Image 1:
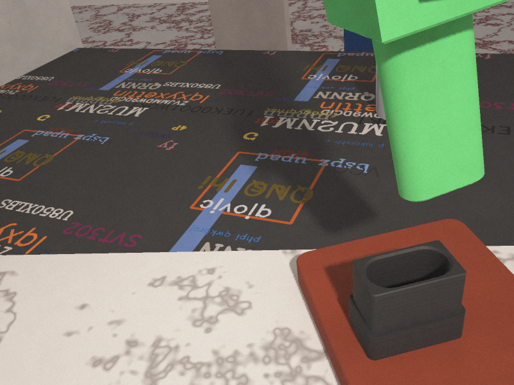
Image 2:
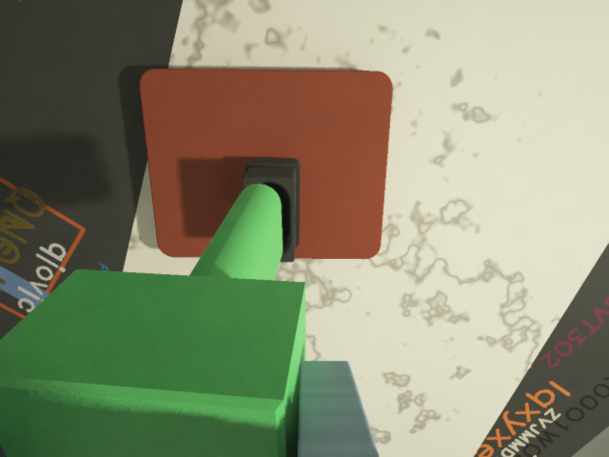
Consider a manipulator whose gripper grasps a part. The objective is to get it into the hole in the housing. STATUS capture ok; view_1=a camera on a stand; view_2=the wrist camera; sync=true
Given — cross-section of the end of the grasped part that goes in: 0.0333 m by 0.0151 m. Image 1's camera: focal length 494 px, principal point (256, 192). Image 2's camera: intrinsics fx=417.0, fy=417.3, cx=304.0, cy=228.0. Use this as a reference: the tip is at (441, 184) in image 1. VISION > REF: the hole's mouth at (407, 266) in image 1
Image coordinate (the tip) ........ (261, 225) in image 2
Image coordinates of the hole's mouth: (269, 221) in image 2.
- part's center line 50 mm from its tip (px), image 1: (425, 59)
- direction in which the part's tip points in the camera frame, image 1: [0.28, 0.84, 0.47]
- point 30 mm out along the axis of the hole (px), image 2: (263, 245)
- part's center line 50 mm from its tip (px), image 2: (223, 312)
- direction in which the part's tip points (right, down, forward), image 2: [0.11, -0.46, 0.88]
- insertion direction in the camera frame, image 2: [0.00, -0.33, 0.94]
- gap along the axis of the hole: 39 mm
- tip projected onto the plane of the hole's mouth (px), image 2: (270, 197)
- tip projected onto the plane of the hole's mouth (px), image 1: (433, 260)
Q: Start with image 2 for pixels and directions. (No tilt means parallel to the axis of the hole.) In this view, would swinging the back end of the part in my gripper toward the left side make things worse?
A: Yes
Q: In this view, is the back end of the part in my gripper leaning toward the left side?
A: Yes
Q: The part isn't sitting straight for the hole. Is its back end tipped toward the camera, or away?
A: Away
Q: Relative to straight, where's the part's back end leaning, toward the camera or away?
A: It's leaning away from the camera.
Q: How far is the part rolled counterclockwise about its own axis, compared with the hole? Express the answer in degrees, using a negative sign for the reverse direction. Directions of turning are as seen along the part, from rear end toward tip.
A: 1
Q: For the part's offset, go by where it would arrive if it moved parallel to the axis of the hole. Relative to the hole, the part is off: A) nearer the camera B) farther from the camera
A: A
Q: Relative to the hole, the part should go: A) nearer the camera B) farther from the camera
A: B
